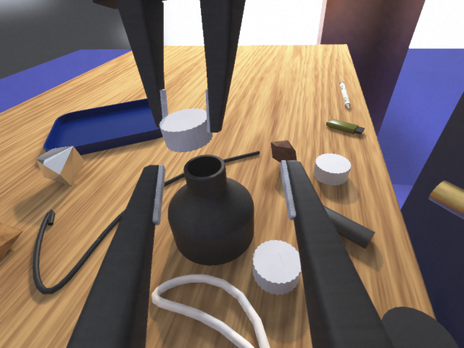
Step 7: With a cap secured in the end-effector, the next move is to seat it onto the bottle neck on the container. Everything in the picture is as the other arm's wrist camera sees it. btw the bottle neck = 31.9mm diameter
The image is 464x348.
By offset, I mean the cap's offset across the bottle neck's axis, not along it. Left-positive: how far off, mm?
7.6 mm
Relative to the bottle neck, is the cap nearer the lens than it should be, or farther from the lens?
Farther
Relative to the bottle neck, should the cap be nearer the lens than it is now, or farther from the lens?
Nearer
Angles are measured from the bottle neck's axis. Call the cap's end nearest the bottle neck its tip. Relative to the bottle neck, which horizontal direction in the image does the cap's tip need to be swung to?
Left
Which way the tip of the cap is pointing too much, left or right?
It points too much to the right.
